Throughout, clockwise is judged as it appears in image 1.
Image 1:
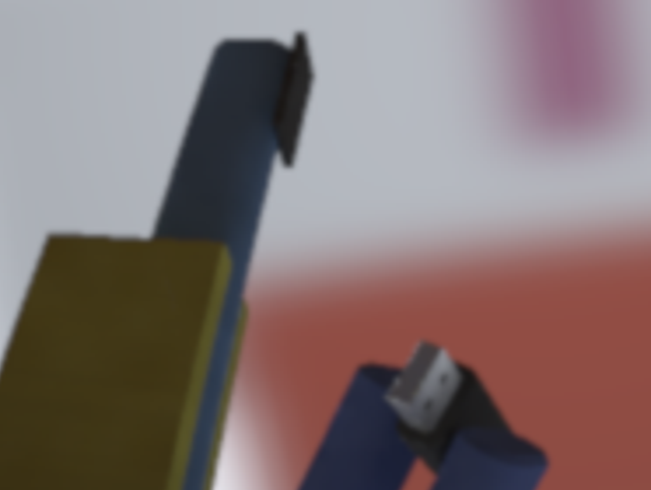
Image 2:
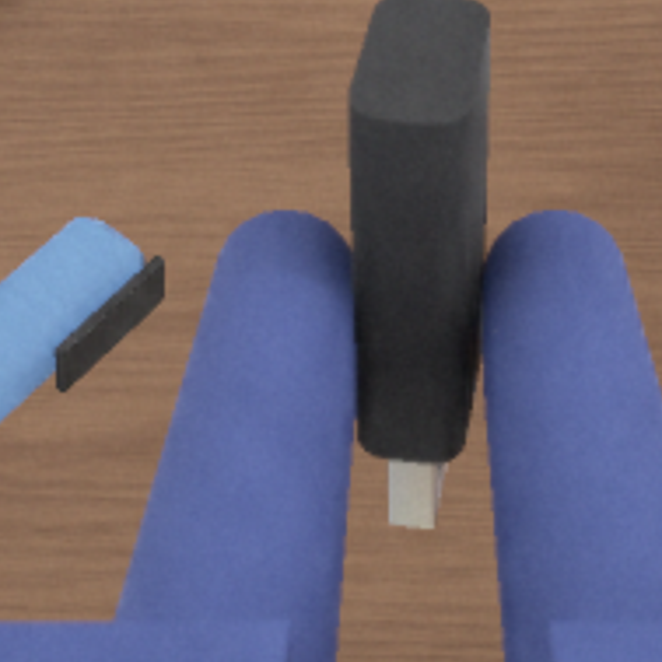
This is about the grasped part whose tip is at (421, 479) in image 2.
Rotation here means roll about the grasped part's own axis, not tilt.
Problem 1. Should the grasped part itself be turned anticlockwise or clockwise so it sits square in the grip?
Clockwise

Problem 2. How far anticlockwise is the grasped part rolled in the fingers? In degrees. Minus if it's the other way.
9
